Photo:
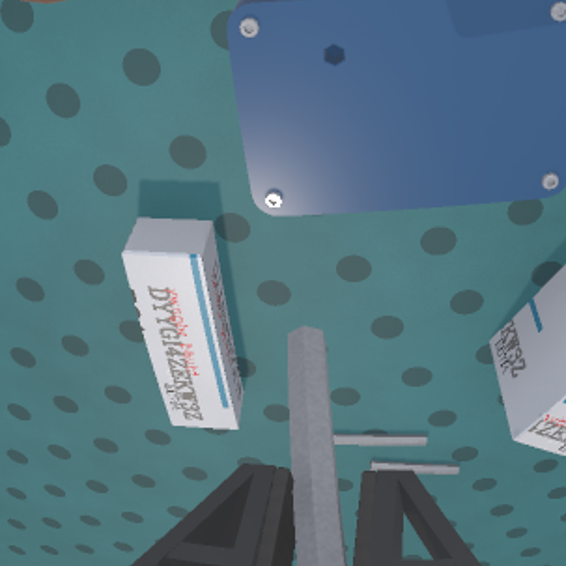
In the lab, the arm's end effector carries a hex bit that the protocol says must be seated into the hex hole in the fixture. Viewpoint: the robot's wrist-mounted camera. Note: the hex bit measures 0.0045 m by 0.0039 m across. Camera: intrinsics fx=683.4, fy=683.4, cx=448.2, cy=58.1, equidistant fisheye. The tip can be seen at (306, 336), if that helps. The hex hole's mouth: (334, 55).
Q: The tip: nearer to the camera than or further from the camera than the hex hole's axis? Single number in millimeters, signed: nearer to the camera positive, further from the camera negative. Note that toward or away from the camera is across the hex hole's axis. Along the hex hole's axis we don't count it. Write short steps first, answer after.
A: Tip at (306, 336), hex hole at (334, 55)
Gap along the axis ≈ 89.3 mm
Pushed straight in, it lands at (332, 45)
Its miss has a component of 9.6 px nearer to the camera
Scale that way ≈ 4.14 px/mm
Offset = 9.6 / 4.14 = 2.3 mm
Answer: 2.3

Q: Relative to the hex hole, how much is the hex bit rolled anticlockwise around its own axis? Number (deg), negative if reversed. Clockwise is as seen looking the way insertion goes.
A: 2

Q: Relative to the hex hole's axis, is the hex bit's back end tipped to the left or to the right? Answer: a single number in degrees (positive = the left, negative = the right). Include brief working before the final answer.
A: Tip at (306, 336)
20 mm back along its center line: (316, 495)
If it were straight, that would be at (298, 488)
The difference has a component of 18.0 px to the right
At about 11.19 px/mm, that's 18.0 / 11.19 = 1.6 mm
Its back end leans asin(1.6 / 20) = 5° that way, so its tip points to the left
Answer: -5

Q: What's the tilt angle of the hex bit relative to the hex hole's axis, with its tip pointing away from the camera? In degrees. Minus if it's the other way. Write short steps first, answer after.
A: Tip at (306, 336)
20 mm back along its center line: (316, 495)
If it were straight, that would be at (298, 488)
The difference has a component of 6.7 px further from the camera
At about 5.51 px/mm, that's 6.7 / 5.51 = 1.2 mm
Its back end leans asin(1.2 / 20) = 3° that way, so its tip points nearer to the camera
Answer: -3
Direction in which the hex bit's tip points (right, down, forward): [-0.18, -0.44, 0.88]
